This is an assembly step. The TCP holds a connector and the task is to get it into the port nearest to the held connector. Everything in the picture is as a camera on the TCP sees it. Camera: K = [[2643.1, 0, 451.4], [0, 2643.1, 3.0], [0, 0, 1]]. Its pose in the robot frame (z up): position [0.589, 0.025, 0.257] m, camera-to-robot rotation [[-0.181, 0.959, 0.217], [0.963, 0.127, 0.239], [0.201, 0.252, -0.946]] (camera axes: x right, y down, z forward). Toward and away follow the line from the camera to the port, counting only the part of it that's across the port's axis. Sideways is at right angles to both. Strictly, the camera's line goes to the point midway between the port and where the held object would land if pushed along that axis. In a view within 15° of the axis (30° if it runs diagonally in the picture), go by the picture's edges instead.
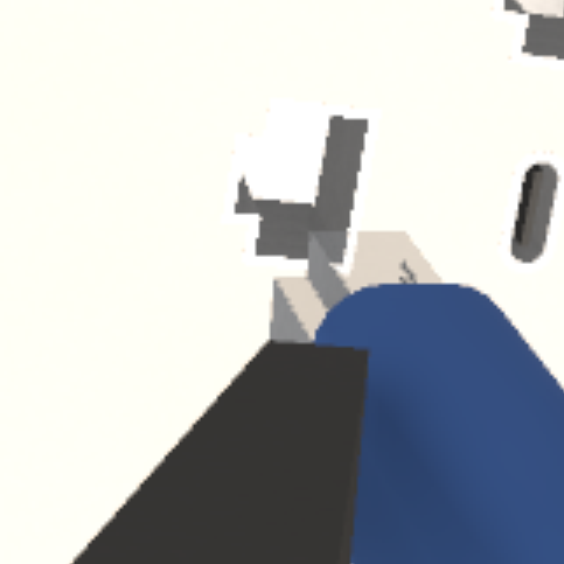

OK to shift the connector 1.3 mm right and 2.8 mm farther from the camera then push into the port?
No. Swing the connector's tail end 3.5 degrees left and 2.1 degrees closer to the camera, pivoting on its tip. Turn it 5.0 degrees clockwise, as seen from its tail end. Then make that move, and slide it straight in.
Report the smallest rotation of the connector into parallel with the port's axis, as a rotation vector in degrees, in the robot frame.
[4, 0, 0]
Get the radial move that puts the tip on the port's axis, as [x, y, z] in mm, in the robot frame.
[1.7, 2.6, 0.0]
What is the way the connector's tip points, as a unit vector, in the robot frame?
[0.00, -0.07, -1.00]
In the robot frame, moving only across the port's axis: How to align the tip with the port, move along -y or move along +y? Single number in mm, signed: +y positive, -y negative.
2.6
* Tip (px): x=349, y=309
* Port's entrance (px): x=311, y=187
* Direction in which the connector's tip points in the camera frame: [-0.27, -0.26, 0.93]
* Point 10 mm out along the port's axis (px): x=331, y=228
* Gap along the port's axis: 32.1 mm
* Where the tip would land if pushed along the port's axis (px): x=283, y=164
